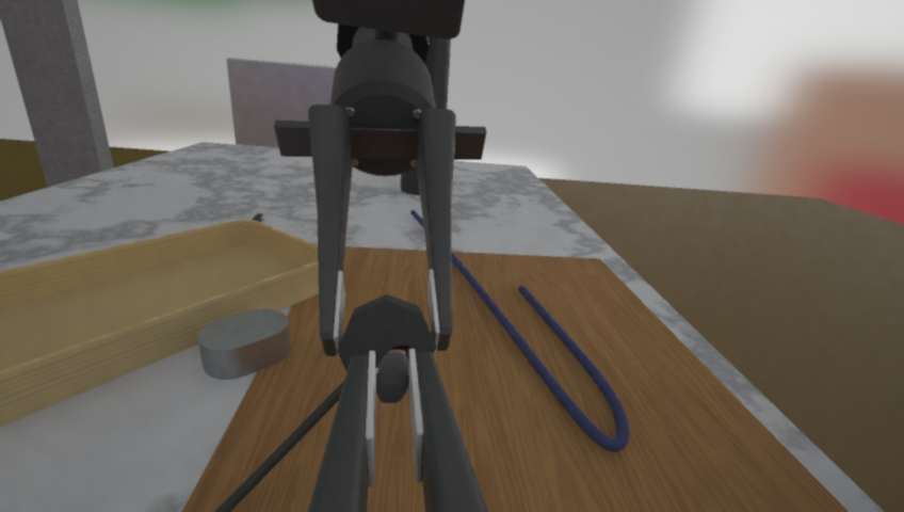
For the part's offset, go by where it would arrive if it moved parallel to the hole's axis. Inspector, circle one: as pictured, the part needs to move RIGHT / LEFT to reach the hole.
Right
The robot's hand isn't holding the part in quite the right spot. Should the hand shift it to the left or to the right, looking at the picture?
It should shift it to the right.
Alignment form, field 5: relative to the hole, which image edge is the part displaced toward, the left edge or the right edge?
Left edge
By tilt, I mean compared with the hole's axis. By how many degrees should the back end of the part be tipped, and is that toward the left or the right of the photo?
4°, toward the right.
